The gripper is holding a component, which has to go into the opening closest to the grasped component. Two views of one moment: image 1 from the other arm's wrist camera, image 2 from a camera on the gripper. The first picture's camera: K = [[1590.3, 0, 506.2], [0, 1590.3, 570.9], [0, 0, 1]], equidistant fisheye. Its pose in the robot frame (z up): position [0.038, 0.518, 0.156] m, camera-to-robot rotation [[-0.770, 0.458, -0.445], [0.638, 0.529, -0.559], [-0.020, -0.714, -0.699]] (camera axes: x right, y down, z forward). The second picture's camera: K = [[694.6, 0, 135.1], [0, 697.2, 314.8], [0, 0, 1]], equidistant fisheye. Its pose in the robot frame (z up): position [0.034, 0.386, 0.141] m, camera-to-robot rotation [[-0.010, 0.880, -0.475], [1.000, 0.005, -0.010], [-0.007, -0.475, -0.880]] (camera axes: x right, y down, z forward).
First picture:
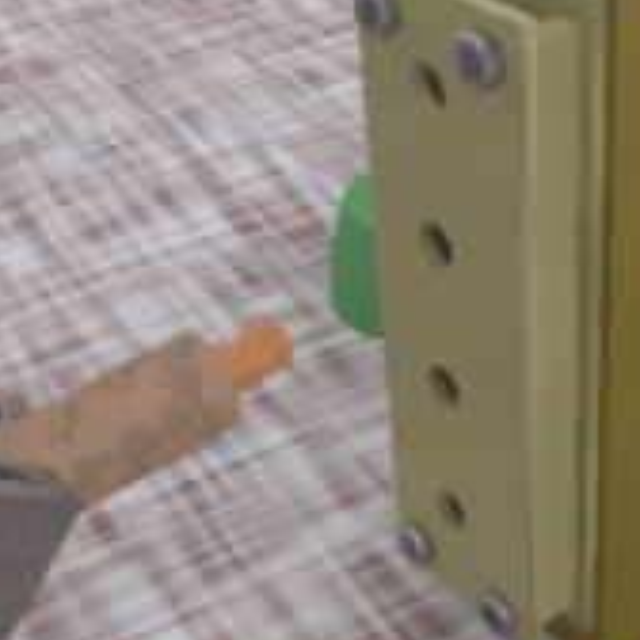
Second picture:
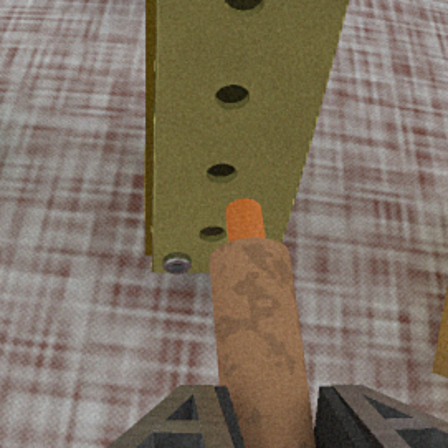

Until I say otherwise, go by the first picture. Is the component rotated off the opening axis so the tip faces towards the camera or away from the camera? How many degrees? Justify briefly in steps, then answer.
Tip at (279, 342)
20 mm back along its center line: (115, 429)
If it were straight, that would be at (112, 424)
The difference has a component of 1.0 px towards the camera
At about 2.87 px/mm, that's 1.0 / 2.87 = 0.3 mm
Its rear end leans asin(0.3 / 20) = 1° that way, so its tip points away from the camera
Answer: 1° away

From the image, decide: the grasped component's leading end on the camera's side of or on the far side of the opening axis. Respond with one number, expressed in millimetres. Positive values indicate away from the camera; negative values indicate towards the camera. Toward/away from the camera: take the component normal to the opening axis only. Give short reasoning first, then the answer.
The first picture: tip at (279, 342), opening at (436, 246)
The second picture: tip at (242, 208), opening at (232, 97)
Let g be the gap along the axis, d the offset away from the first picture's camera, and s the offset downward in the first picture
s ≈ 2.2 mm
In the first picture it looks 18.7 mm out along the axis: 0.87 g + 0.49 d = 18.7
In the second picture it looks -0.2 mm across the axis (right is positive): -0.88 d + 0.47 s = -0.2
Solving: g = 20.7 mm, d = 1.4 mm
Answer: 1.4
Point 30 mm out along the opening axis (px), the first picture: (199, 357)
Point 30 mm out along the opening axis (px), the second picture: (248, 251)
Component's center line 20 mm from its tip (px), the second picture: (258, 332)
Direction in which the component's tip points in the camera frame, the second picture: [-0.02, -0.89, 0.46]
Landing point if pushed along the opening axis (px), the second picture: (232, 108)
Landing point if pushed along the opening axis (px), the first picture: (438, 266)
